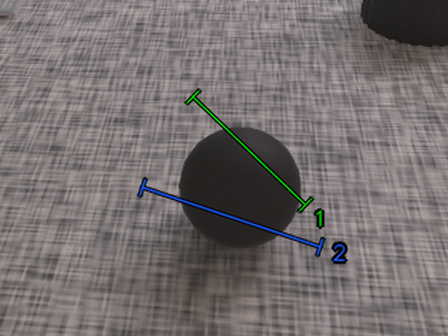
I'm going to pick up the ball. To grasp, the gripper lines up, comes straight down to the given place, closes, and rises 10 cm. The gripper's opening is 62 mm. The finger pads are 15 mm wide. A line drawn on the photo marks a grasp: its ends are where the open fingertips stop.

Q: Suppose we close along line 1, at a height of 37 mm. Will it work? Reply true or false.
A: false
